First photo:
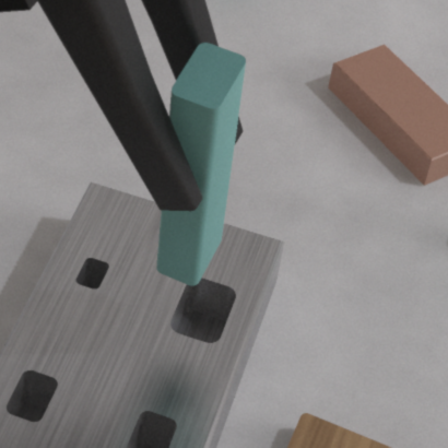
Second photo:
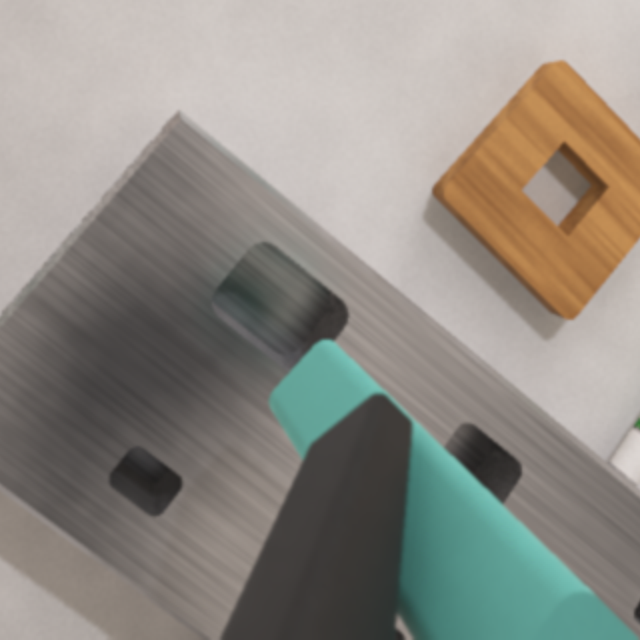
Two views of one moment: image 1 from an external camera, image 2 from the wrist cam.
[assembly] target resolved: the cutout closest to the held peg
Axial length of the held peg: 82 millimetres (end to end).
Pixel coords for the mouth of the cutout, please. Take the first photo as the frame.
x=203, y=309
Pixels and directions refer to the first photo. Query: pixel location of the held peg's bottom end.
x=189, y=253
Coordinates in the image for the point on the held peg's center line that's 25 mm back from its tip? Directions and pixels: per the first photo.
x=194, y=204
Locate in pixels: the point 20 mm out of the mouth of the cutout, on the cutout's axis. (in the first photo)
x=209, y=271
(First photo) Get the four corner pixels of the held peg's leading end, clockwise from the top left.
x=183, y=219, x=224, y=235, x=195, y=288, x=153, y=270
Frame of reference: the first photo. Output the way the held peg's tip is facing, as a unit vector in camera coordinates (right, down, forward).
[-0.01, 0.70, 0.72]
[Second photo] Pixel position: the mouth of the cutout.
x=281, y=308
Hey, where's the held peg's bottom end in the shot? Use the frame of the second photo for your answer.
x=341, y=412
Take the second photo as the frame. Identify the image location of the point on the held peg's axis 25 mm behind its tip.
x=389, y=471
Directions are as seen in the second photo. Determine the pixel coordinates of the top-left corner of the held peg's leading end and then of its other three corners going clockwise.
x=325, y=333, x=416, y=423, x=356, y=492, x=262, y=402
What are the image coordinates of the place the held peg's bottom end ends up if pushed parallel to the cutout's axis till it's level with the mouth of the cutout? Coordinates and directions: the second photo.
x=302, y=361
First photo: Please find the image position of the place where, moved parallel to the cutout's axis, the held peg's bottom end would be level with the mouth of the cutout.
x=179, y=326
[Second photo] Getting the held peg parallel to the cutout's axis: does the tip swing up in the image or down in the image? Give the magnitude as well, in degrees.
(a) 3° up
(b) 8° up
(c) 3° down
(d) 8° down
c
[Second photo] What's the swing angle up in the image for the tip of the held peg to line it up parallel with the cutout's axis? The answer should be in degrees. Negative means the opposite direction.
-3
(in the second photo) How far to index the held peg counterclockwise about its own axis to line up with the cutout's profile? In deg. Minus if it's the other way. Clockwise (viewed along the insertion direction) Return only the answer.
+6
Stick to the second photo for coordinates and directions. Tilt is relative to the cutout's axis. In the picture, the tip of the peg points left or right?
left
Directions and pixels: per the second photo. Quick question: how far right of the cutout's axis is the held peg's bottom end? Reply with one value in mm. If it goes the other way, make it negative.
+4
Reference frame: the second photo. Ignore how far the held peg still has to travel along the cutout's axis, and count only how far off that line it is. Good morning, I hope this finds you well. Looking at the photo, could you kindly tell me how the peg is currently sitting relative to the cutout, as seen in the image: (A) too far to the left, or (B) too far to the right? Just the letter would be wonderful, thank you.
B
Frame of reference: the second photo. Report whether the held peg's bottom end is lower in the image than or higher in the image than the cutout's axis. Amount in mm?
11 mm lower
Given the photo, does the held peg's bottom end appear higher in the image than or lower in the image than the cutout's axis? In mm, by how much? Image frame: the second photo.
11 mm lower
